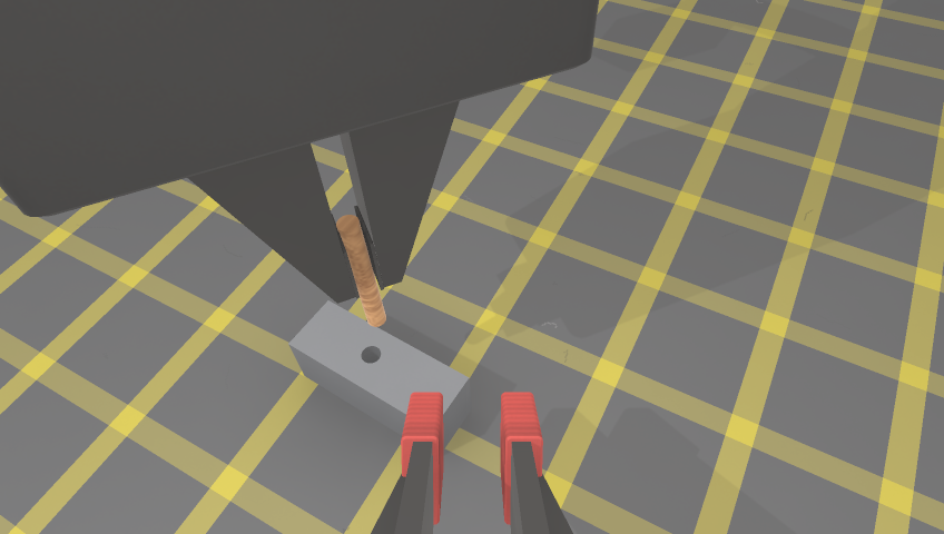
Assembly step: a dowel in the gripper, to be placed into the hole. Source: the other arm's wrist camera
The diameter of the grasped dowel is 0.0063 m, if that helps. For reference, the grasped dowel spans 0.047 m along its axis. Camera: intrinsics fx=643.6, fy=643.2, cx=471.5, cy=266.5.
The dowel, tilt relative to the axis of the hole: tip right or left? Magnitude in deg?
0.7° right
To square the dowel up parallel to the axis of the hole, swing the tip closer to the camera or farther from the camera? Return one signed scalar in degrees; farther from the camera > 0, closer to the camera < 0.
0.4
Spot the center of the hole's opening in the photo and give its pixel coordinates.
(371, 354)
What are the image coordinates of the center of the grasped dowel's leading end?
(376, 318)
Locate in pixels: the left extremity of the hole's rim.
(361, 357)
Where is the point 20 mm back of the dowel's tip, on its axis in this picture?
(365, 282)
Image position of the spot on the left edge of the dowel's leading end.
(367, 321)
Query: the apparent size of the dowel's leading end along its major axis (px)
19
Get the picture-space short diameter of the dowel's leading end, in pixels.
15
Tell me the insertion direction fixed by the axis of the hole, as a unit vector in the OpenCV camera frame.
[0.04, 0.62, 0.79]
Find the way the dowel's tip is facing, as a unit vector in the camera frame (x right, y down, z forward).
[0.05, 0.62, 0.79]
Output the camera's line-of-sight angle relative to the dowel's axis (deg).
35.3
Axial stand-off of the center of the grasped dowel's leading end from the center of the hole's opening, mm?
20.1 mm
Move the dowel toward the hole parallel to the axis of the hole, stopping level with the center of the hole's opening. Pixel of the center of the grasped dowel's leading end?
(385, 349)
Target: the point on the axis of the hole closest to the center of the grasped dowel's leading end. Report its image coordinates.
(361, 323)
